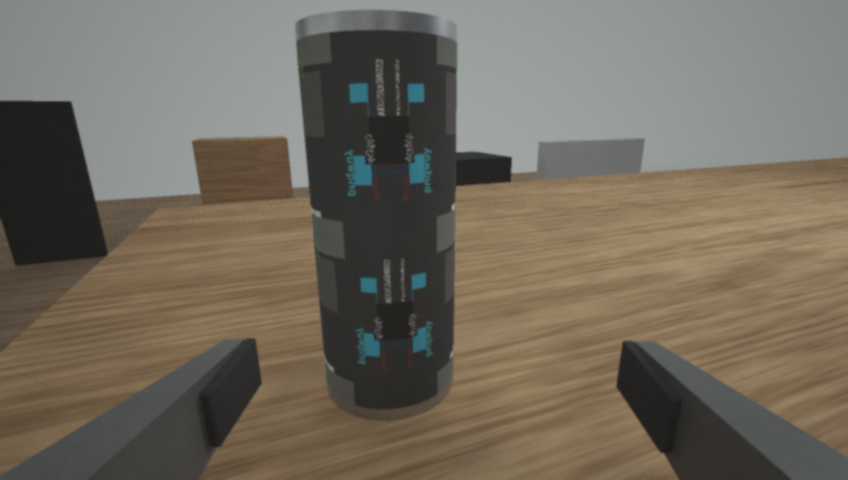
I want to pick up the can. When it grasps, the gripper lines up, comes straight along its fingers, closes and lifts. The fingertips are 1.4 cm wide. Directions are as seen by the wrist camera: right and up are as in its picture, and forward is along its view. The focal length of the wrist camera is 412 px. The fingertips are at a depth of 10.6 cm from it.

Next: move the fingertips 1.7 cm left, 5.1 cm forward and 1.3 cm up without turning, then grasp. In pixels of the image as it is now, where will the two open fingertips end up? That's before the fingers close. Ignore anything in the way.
(268, 289) and (510, 289)

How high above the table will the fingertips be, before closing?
4.3 cm

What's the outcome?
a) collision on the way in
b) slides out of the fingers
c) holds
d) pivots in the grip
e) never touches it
c

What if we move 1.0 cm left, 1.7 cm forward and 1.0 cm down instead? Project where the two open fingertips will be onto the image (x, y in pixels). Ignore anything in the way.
(249, 378) and (556, 380)

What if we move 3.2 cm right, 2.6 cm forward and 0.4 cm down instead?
(392, 348) and (683, 350)

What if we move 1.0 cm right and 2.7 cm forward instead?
(324, 336) and (609, 337)

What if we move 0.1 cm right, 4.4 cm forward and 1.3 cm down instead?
(309, 362) and (563, 364)
